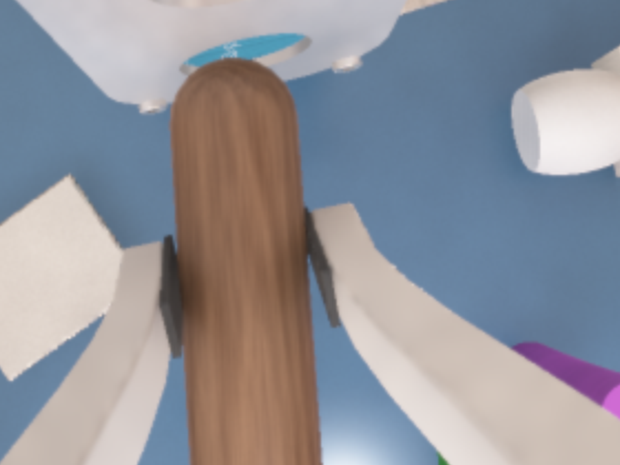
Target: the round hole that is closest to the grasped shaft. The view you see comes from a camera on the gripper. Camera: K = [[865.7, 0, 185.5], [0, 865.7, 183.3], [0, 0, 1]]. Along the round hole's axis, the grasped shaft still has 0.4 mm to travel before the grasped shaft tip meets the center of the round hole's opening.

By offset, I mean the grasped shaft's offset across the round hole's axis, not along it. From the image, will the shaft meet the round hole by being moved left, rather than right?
No

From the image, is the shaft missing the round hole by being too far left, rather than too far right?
Yes

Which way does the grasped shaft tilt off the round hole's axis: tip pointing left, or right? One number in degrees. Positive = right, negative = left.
8

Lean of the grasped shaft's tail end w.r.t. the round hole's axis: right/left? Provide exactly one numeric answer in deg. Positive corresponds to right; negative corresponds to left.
-8
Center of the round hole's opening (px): (245, 56)
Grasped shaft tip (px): (229, 60)
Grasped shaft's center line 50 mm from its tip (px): (252, 411)
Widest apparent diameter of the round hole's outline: 135 px
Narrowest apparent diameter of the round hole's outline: 33 px
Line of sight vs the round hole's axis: 76°
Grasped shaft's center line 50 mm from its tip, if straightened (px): (301, 406)
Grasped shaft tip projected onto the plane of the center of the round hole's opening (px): (228, 57)
